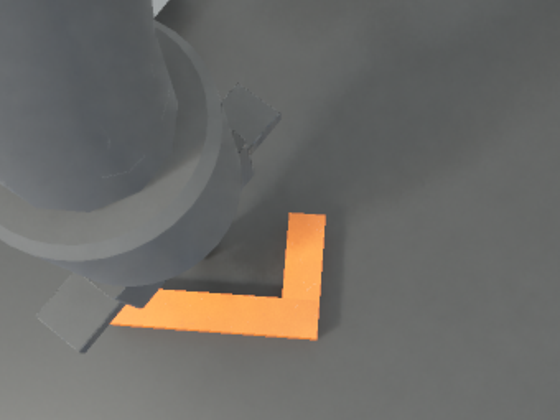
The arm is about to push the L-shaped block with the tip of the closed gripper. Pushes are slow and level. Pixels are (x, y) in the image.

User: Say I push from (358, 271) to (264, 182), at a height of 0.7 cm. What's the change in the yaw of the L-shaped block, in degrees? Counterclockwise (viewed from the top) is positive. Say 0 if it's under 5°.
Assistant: 33
